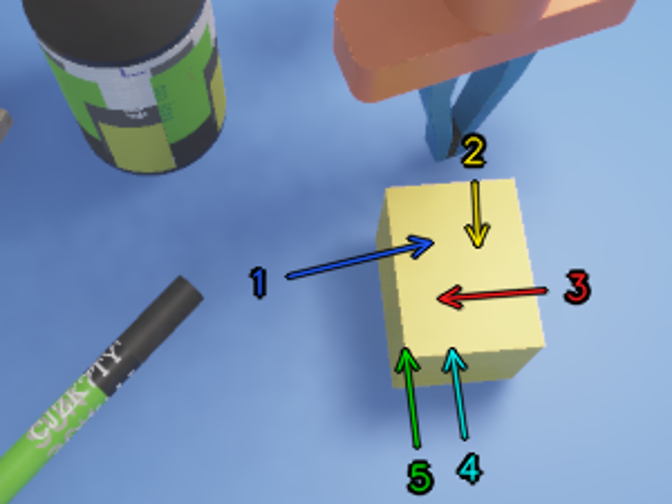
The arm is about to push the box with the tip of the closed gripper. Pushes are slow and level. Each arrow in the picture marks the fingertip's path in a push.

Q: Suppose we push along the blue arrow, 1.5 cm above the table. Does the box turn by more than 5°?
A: Yes
